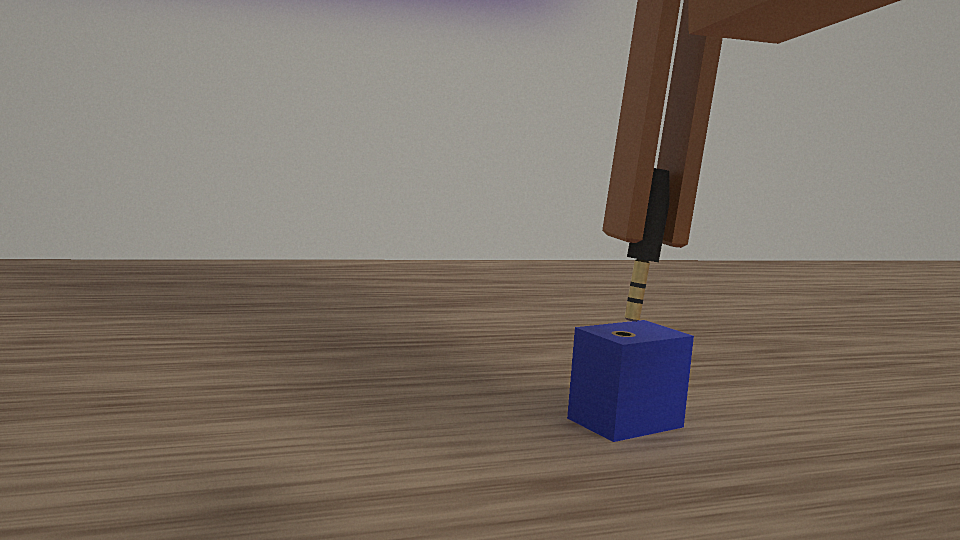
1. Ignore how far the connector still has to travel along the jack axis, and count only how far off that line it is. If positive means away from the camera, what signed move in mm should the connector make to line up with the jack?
+2.7 mm
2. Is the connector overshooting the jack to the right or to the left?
right
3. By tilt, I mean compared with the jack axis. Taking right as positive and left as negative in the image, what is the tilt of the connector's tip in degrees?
-5°
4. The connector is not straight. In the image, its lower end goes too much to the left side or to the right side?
left
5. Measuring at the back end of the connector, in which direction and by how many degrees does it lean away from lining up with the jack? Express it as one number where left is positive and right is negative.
-5°
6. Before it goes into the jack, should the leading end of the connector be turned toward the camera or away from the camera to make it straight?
away
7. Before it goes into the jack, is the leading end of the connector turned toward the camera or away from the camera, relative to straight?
toward
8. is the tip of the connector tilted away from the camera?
no
